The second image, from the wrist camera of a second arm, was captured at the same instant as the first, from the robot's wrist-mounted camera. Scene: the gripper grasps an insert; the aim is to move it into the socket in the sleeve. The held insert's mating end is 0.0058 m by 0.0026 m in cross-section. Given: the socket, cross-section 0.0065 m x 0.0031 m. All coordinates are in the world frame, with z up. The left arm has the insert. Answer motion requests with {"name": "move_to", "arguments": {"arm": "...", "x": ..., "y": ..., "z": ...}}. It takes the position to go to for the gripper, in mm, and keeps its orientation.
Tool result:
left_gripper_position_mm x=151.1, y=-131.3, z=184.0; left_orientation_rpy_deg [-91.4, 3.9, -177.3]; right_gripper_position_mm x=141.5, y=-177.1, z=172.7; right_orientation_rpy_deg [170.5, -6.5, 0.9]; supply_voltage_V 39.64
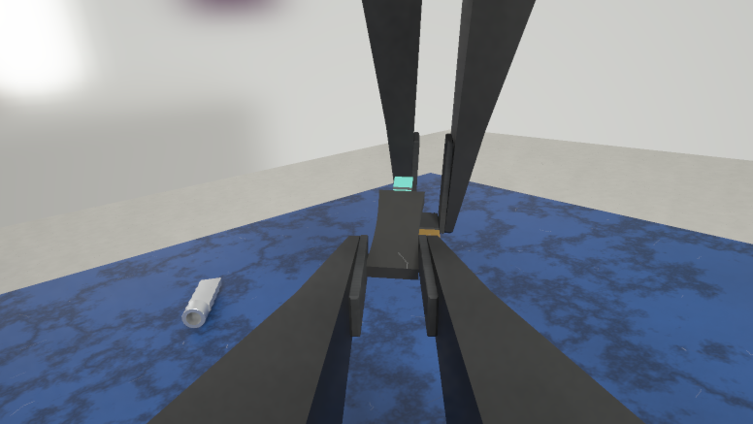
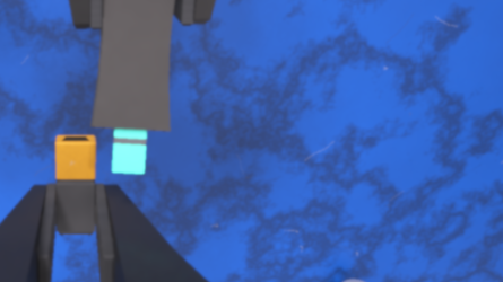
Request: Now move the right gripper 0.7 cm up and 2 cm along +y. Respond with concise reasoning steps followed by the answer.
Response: Now at x=141.5, y=-177.1, z=172.7
Move by x=0.0, y=20.0, z=7.0
x: 141.5 + 0.0 = 141.5
y: -177.1 + 20.0 = -157.1
z: 172.7 + 7.0 = 179.7
Answer: {"name": "move_to", "arguments": {"arm": "right", "x": 141.5, "y": -157.1, "z": 179.7}}
